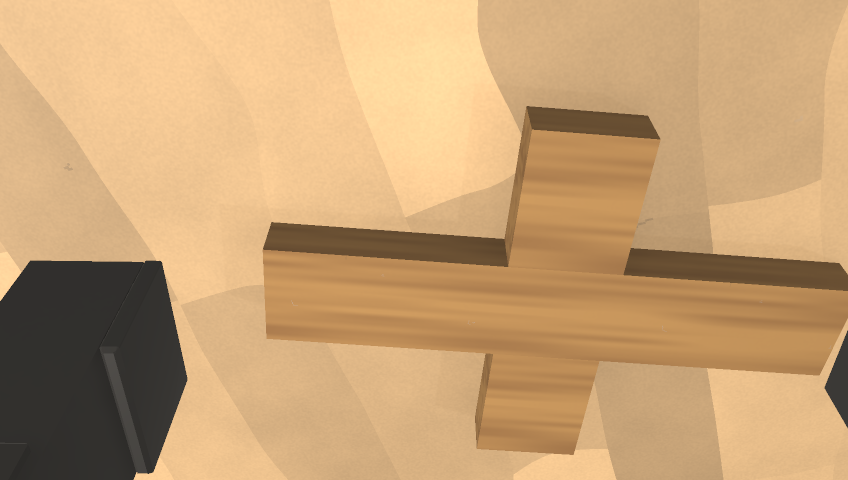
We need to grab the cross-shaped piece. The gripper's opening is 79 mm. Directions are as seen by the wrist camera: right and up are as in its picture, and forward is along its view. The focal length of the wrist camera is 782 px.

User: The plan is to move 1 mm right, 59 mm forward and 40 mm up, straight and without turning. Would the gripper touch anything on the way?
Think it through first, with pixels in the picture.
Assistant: Path of the gripper's tip: [510, 326] to [480, 87]
Height above the table: 83 mm to 12 mm
Nothing is in the way.
Answer: No.

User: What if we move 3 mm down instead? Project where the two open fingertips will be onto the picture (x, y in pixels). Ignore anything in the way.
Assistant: [176, 347] and [844, 356]

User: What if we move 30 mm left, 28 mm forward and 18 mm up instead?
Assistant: [38, 189] and [551, 195]

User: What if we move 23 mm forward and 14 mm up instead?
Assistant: [225, 214] and [761, 220]

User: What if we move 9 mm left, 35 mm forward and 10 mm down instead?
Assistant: [187, 358] and [674, 365]
